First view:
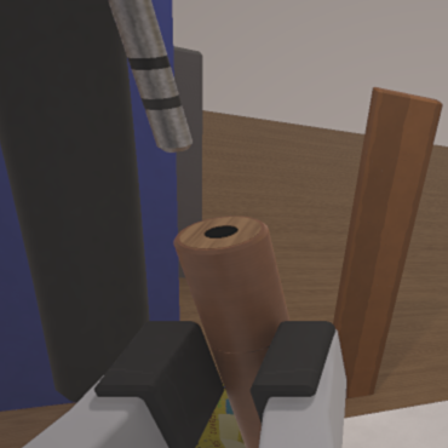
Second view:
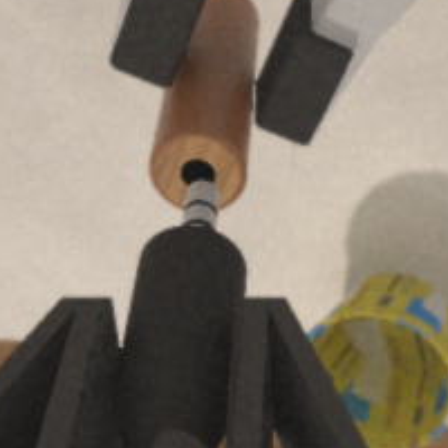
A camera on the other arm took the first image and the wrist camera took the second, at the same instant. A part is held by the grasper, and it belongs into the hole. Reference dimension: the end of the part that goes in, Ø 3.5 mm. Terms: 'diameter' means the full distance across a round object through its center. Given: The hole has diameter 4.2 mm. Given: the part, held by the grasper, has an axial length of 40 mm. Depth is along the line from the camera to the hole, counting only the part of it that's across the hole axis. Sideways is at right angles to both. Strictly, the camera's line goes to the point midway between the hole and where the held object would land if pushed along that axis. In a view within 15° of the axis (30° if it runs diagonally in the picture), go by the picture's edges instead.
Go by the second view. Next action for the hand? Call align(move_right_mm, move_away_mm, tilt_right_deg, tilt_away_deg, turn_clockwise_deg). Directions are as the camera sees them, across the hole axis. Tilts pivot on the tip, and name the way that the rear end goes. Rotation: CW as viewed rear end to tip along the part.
align(-0.9, 5.2, 0, 0, 0)
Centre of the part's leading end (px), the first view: (176, 149)
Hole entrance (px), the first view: (221, 232)
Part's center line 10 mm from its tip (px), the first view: (142, 39)
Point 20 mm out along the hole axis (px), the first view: (168, 52)
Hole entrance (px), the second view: (197, 174)
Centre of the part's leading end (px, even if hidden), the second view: (203, 192)
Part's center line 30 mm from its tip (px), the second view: (178, 378)
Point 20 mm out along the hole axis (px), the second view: (183, 275)
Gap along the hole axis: 12 mm
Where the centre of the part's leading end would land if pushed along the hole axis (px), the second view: (211, 137)
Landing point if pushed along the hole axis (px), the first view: (208, 250)

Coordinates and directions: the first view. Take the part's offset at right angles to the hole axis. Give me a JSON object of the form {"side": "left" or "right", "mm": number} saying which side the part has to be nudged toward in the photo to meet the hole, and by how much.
{"side": "right", "mm": 2}
